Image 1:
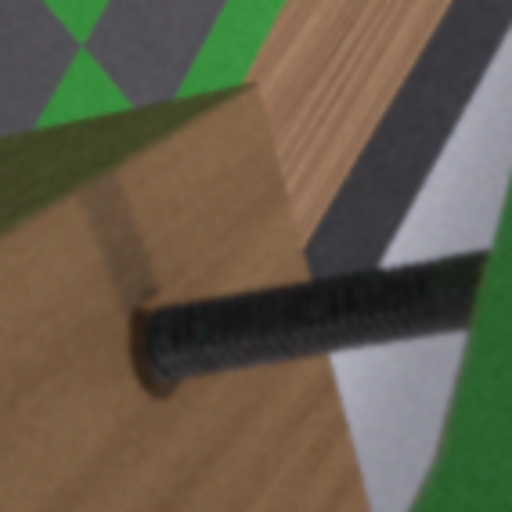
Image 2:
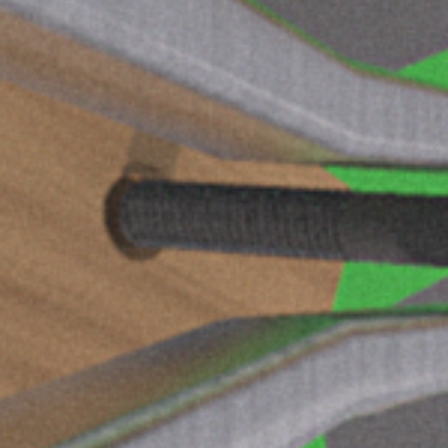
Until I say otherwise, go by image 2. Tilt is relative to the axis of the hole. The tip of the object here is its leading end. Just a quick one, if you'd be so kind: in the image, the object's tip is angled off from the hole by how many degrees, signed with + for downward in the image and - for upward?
-2°
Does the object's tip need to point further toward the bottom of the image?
Yes
